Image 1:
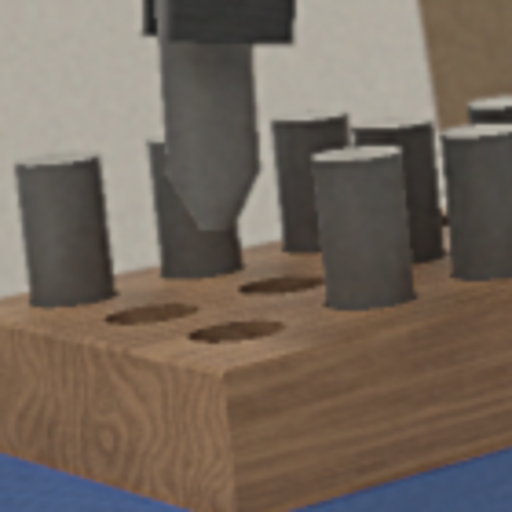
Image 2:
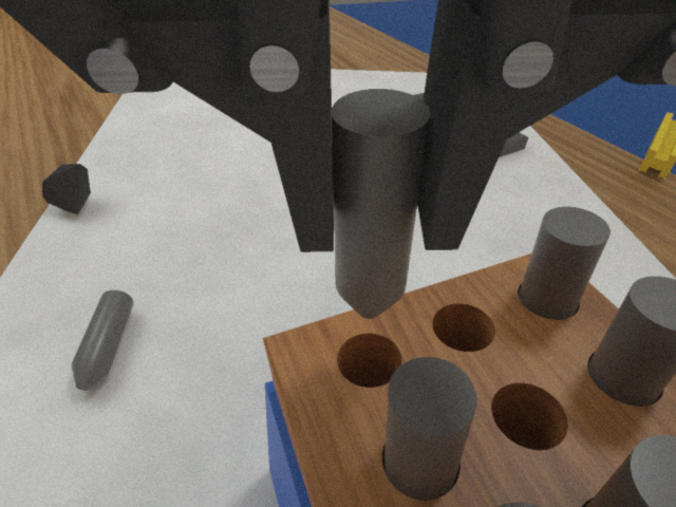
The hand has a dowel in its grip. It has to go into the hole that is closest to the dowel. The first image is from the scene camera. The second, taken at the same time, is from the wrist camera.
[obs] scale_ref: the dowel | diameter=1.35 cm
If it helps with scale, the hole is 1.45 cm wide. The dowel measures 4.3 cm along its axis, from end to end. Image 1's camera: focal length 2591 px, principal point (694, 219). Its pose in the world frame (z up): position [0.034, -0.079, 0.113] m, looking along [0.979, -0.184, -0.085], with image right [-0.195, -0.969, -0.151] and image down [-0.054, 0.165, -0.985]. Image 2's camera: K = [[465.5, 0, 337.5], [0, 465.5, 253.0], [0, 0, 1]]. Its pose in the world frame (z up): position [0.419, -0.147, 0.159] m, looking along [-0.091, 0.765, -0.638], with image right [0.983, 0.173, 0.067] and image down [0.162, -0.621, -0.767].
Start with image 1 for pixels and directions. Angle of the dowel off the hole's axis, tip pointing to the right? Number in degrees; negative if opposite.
-2
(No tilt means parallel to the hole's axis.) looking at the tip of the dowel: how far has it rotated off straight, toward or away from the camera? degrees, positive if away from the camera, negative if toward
-2°
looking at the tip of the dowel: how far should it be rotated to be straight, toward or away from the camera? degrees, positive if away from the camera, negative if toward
+2°
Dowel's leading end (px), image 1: (217, 228)
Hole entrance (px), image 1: (236, 331)
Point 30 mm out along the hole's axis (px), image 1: (215, 130)
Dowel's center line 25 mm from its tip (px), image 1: (206, 57)
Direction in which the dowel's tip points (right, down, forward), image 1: [0.04, 0.99, 0.13]
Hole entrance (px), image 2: (369, 359)
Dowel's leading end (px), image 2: (369, 308)
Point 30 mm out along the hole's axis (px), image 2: (369, 261)
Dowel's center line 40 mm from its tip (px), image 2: (379, 133)
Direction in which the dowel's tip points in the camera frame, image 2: [0.01, 0.71, 0.70]
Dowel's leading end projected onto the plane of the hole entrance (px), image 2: (368, 354)
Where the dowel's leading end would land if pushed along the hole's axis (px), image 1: (228, 332)
